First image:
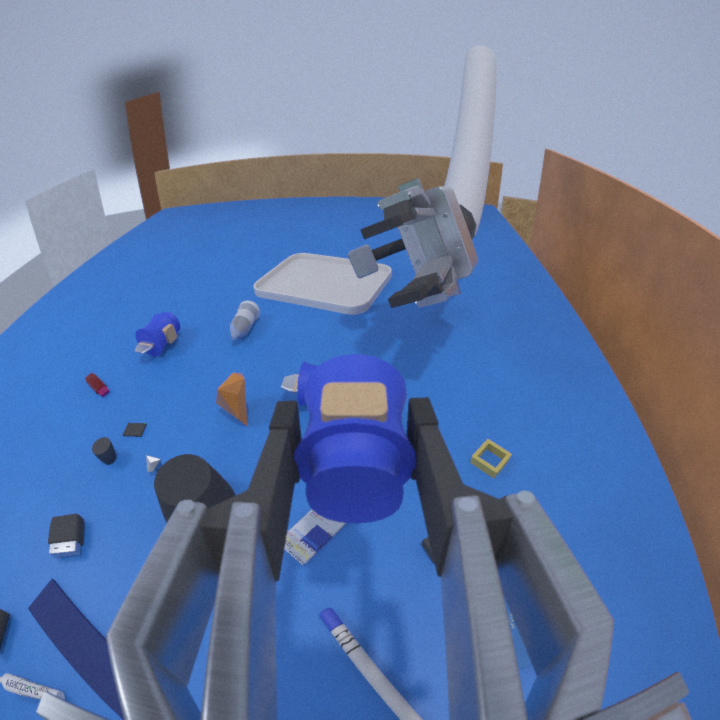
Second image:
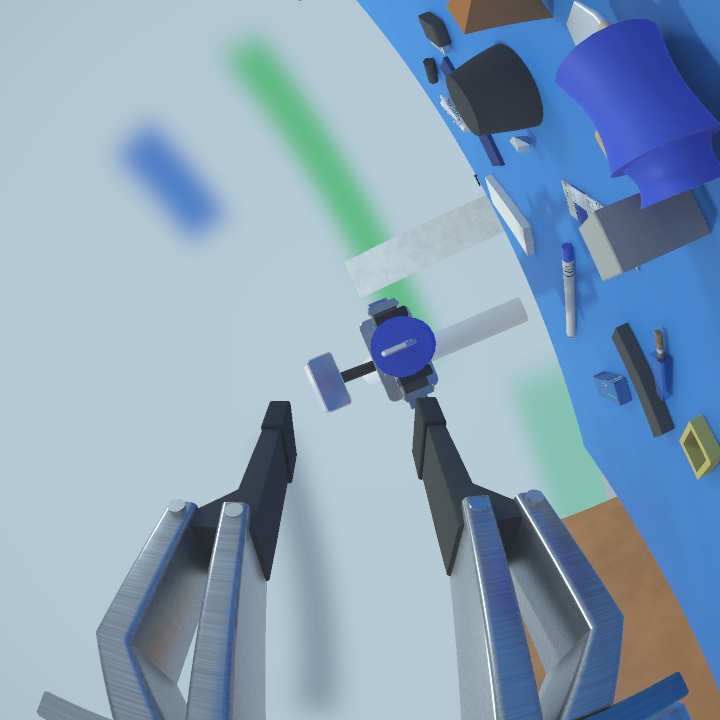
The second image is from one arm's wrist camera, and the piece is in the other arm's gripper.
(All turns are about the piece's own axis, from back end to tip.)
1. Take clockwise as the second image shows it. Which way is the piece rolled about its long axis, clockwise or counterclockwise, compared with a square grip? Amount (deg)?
0°
